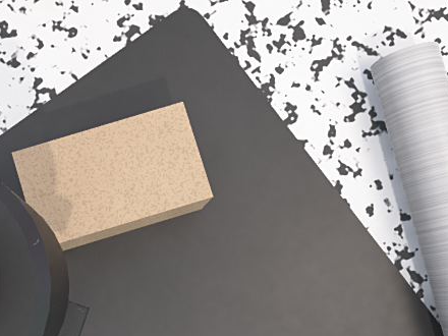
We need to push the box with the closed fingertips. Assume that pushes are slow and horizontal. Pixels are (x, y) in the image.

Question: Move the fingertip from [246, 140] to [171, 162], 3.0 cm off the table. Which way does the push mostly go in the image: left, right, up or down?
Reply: left

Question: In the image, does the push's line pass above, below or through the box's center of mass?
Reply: Through it

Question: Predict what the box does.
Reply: It slides along with almost no turn.
